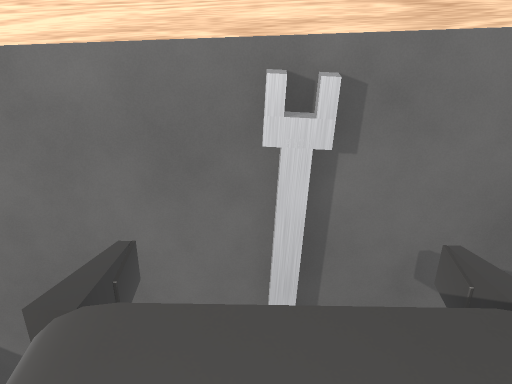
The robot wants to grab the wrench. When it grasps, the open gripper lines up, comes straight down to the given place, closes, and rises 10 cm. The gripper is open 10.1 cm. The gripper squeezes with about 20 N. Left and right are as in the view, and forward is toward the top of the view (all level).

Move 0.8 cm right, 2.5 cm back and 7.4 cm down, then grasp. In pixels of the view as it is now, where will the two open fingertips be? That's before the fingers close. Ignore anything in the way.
(195, 217) and (395, 220)

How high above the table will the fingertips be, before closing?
0.5 cm

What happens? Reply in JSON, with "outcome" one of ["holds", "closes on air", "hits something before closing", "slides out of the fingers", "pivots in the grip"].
{"outcome": "holds"}

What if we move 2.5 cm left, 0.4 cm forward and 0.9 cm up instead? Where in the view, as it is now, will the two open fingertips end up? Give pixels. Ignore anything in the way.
(51, 266) and (370, 270)
